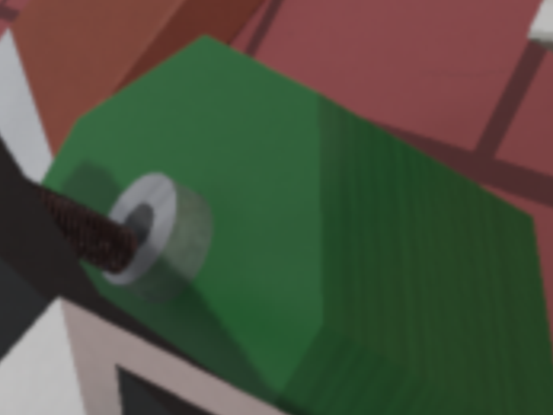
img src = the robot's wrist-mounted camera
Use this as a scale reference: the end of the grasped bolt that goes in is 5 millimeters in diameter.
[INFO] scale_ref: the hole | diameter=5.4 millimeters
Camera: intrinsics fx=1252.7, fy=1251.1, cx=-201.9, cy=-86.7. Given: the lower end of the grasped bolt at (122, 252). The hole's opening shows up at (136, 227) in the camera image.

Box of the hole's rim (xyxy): [119, 203, 154, 253]
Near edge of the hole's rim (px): (149, 234)
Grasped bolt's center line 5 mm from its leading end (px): (80, 231)
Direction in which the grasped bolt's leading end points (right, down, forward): [0.86, 0.46, 0.22]
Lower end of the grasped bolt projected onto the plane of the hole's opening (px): (133, 258)
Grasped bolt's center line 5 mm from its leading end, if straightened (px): (80, 230)
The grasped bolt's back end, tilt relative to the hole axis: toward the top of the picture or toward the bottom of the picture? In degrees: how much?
1° down
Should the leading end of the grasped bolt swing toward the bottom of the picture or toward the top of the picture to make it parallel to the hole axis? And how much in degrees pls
1° down
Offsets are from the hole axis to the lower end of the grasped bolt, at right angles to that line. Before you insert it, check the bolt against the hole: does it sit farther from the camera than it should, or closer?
Closer
